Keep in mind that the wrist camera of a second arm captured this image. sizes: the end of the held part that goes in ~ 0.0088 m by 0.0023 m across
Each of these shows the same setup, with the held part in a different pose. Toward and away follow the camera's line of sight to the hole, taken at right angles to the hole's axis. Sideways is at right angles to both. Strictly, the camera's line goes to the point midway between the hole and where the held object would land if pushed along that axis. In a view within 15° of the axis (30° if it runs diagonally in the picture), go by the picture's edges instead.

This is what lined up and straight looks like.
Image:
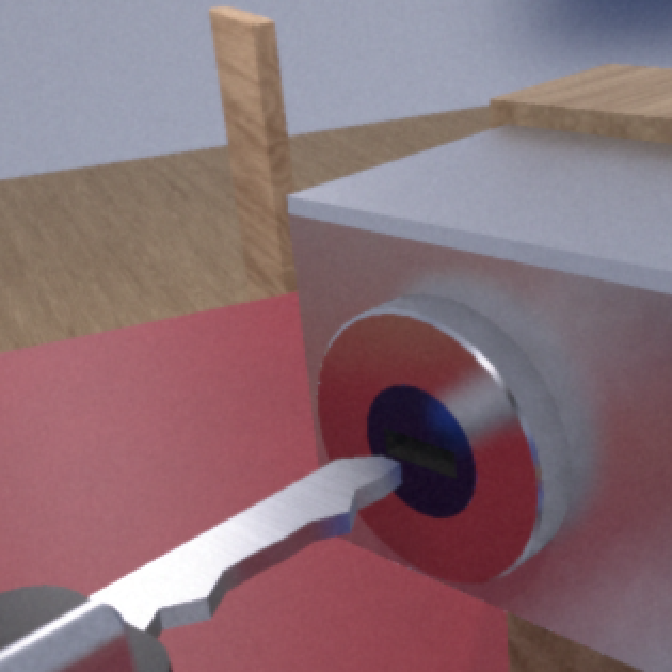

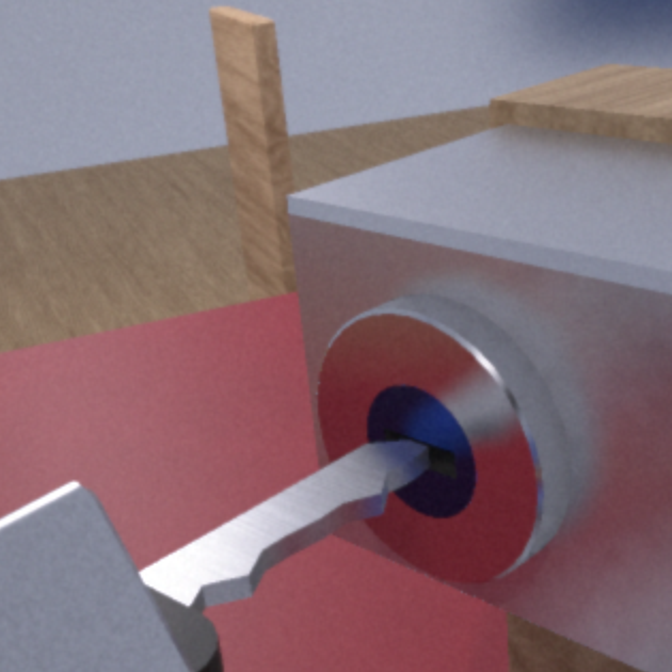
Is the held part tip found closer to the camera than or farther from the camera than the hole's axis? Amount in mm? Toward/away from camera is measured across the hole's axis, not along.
closer, 0.1 mm
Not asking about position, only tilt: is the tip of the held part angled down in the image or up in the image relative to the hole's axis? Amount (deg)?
0°
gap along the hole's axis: 0.2 mm

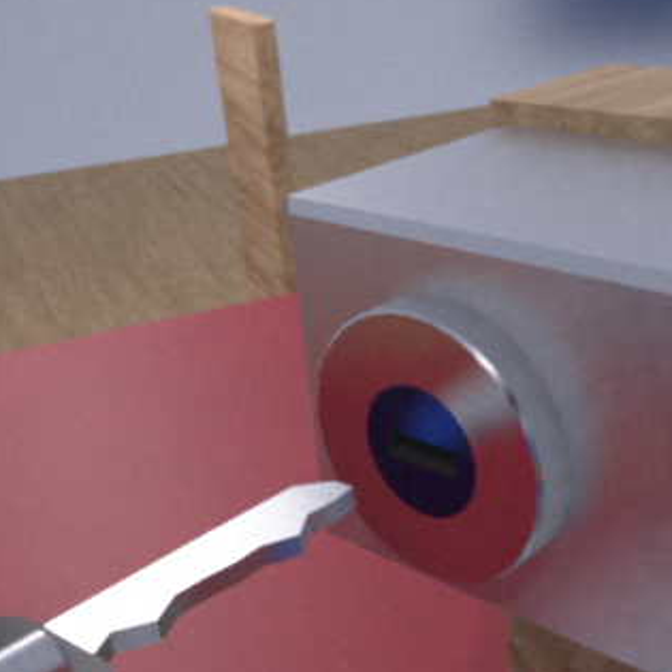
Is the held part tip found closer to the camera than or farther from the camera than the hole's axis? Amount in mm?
farther, 6.0 mm
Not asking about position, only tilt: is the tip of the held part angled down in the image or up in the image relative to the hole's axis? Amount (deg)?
0°
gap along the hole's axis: 6.3 mm

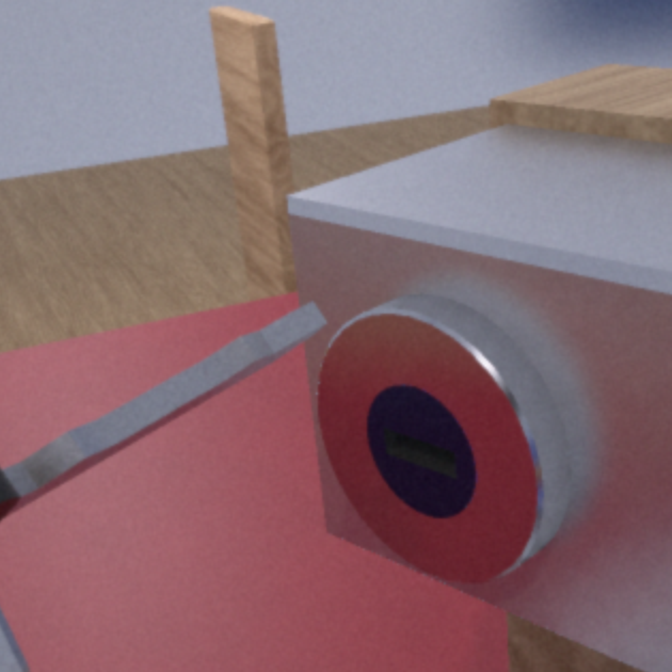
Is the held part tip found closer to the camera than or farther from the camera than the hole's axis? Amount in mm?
closer, 9.3 mm
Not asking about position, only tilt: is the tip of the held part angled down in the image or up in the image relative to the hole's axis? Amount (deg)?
up, 5°
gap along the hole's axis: 11.5 mm

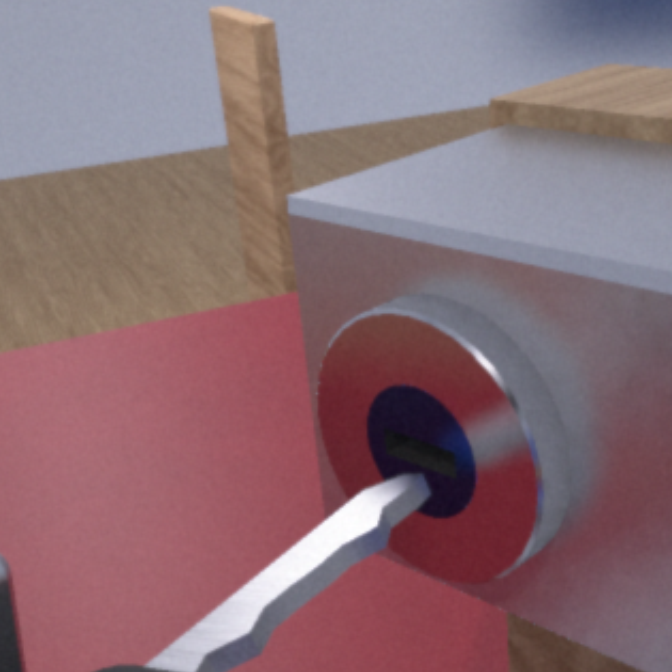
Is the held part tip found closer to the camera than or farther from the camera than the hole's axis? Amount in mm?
closer, 0.8 mm
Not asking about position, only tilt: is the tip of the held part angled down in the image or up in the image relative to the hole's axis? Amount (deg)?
up, 6°
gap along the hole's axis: 3.0 mm

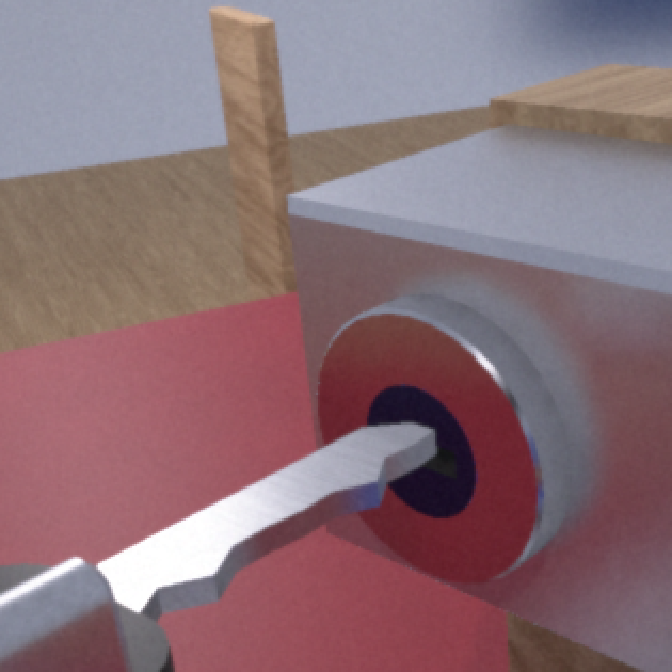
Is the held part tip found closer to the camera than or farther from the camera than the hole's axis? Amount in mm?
closer, 13.4 mm
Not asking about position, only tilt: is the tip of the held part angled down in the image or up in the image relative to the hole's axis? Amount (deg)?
down, 1°
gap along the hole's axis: 10.1 mm

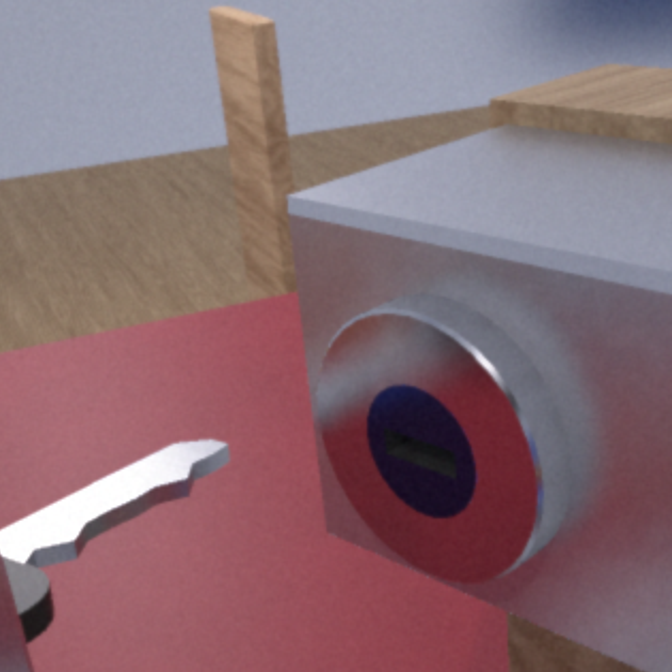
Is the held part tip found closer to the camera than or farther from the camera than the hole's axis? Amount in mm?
farther, 30.5 mm
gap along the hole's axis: 1.6 mm

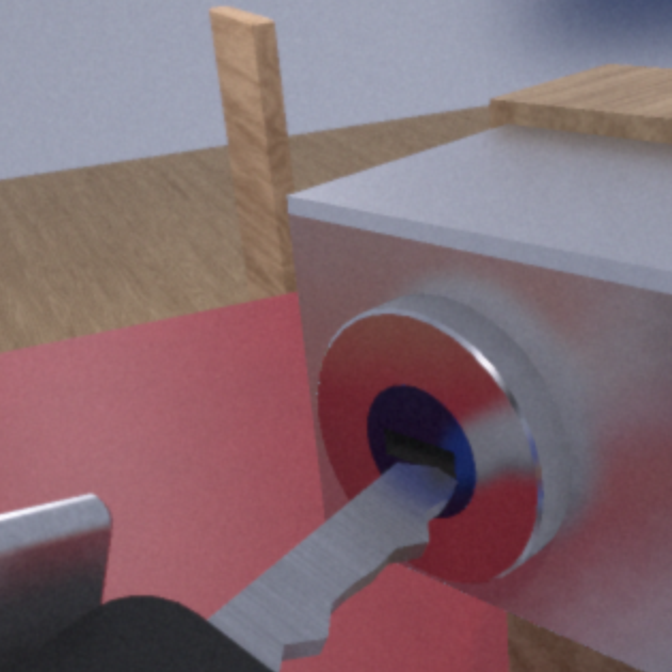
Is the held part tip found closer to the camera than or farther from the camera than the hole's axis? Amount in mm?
closer, 1.3 mm
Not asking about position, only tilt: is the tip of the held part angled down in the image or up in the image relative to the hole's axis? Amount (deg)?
up, 6°
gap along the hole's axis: 0.5 mm
